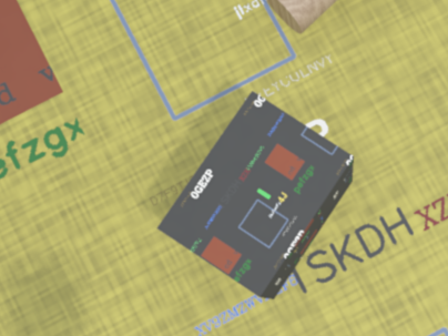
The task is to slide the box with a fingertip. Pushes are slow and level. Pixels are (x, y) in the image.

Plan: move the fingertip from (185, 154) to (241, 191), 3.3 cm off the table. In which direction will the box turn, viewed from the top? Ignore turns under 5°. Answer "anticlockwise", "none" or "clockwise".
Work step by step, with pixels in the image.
In the image, it goes mostly right.
The center of mass is at (263, 202). Projected to the push's height, it's at (266, 205).
The push's line passes through the center of mass.
Pushing right, through the center of mass, slides it with almost no turn.
Answer: none
